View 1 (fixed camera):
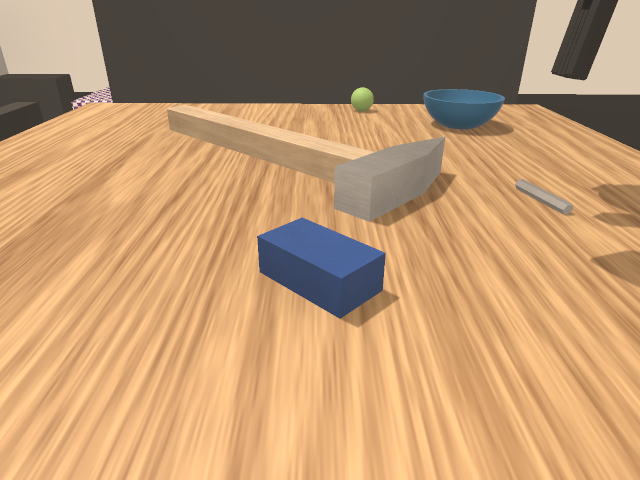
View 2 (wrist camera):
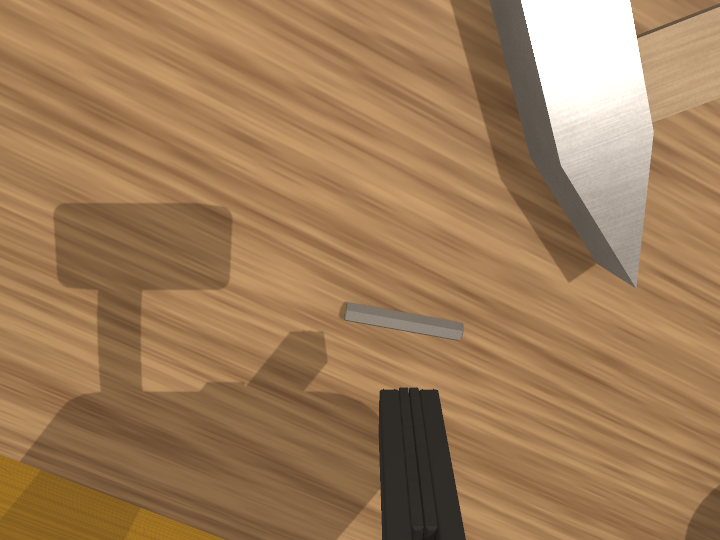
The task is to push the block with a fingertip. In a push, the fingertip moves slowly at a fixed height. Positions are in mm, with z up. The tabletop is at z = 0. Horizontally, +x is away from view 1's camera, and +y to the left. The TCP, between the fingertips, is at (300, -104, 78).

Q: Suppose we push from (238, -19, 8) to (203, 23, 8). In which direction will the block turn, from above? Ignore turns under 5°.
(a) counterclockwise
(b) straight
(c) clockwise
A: c
